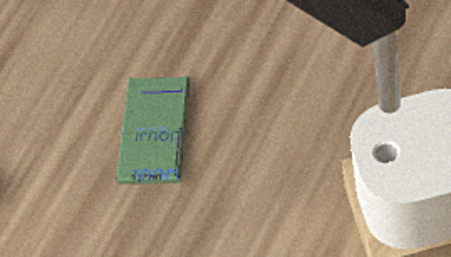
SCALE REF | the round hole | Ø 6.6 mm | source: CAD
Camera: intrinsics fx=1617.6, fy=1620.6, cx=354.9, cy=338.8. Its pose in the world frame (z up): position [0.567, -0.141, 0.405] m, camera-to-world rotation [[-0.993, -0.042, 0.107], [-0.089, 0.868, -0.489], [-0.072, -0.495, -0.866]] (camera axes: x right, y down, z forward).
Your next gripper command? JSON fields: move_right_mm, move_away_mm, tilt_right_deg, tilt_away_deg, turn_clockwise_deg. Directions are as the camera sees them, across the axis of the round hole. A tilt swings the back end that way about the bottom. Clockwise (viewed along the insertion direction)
{"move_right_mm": -2.2, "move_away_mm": 4.1, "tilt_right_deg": 0, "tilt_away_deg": 0, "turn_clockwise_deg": 0}

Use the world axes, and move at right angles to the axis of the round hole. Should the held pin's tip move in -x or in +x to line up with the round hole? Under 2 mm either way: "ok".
+x

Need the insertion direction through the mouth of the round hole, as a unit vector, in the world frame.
[0.00, 0.00, -1.00]

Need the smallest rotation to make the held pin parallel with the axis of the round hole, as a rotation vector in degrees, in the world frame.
[0, 0, 0]

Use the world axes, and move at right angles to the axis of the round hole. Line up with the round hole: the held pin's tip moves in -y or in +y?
-y
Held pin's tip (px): x=389, y=104
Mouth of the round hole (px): x=386, y=152
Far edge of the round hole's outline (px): x=385, y=142
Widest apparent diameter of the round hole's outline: 24 px
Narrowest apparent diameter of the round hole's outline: 19 px
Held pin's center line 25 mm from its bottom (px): x=384, y=42
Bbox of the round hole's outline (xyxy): [374, 142, 397, 161]
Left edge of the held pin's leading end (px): x=378, y=105
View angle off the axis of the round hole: 36°
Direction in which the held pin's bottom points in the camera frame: [0.07, 0.50, 0.87]

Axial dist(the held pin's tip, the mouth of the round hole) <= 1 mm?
No
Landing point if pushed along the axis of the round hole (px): x=394, y=163
